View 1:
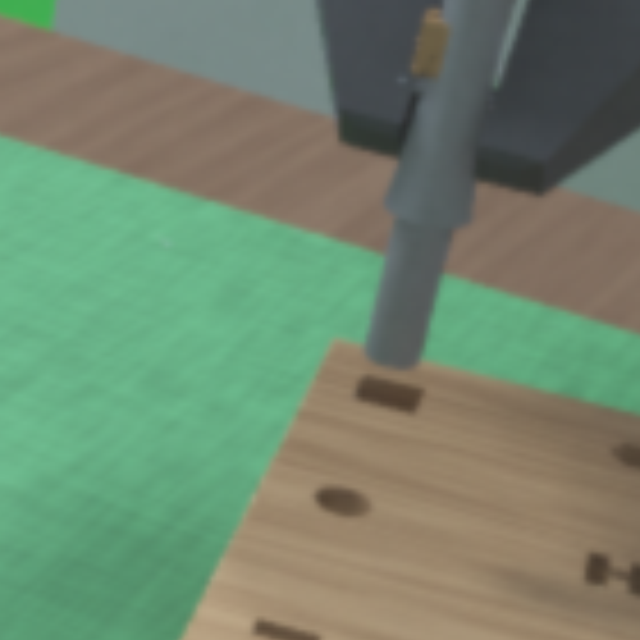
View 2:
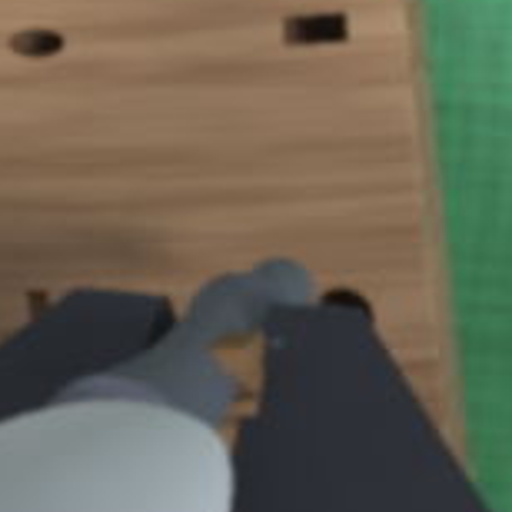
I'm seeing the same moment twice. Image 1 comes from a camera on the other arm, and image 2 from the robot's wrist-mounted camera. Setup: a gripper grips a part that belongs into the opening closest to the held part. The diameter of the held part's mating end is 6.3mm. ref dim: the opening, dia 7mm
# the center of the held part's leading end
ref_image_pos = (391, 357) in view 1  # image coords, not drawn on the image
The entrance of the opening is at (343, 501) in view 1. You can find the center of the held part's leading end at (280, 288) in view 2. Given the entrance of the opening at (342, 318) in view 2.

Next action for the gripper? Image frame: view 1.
Move the part 1 mm to the left and 8 mm away from the viewer. Then guide it straight in.
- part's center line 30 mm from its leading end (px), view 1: (458, 85)
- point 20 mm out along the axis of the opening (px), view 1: (381, 346)
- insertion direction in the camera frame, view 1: [-0.13, 0.83, 0.55]
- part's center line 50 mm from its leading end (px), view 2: (121, 448)
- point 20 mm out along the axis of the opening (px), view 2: (313, 361)
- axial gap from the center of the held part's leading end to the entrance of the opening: 22 mm
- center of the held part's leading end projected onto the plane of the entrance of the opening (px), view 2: (318, 251)
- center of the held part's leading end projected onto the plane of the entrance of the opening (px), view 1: (346, 535)
